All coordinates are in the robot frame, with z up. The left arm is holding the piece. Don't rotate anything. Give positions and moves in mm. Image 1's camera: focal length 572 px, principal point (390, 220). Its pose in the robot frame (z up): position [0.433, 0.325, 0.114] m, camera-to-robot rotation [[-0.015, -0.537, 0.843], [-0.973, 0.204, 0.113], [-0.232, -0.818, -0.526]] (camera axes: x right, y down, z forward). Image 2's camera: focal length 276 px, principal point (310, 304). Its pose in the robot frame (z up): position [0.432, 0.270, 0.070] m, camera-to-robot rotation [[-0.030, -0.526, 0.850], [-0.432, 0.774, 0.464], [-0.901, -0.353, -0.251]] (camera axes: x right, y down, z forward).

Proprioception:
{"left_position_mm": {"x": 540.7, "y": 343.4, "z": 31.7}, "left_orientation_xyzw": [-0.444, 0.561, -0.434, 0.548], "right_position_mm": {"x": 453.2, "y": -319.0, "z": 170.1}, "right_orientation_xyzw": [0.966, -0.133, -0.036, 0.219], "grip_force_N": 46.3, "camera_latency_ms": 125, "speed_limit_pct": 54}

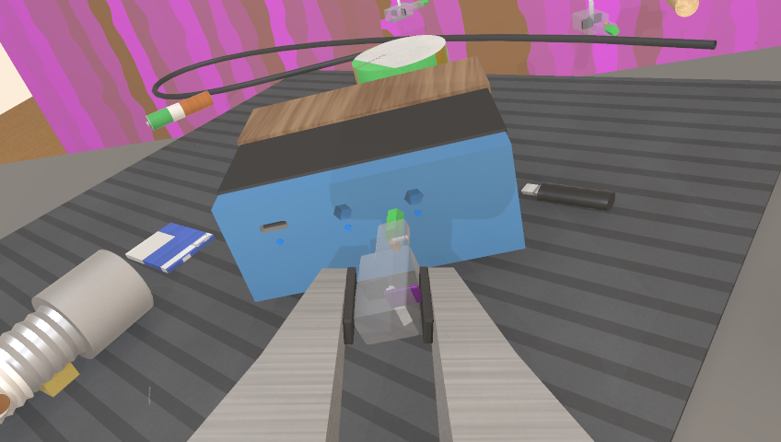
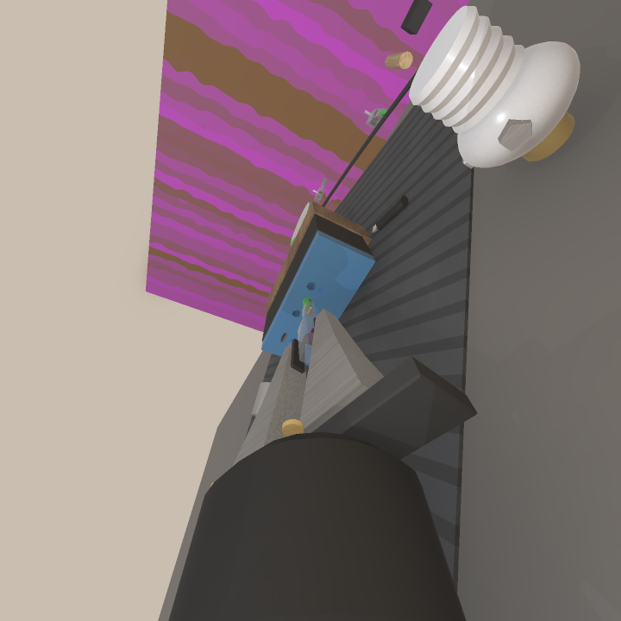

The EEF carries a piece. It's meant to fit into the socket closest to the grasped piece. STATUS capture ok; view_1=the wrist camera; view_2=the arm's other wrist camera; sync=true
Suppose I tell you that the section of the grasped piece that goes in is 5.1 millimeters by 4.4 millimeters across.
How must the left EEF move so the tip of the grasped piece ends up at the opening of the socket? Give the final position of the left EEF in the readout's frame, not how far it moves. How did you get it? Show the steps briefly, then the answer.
Now at {"x": 540.7, "y": 343.4, "z": 31.7}
Move by {"x": 8.0, "y": -5.5, "z": -0.4}
x: 540.7 + 8.0 = 548.7
y: 343.4 - 5.5 = 337.9
z: 31.7 - 0.4 = 31.3
Answer: {"x": 548.7, "y": 337.9, "z": 31.3}
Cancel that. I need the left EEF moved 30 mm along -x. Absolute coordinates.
{"x": 510.7, "y": 343.4, "z": 31.7}
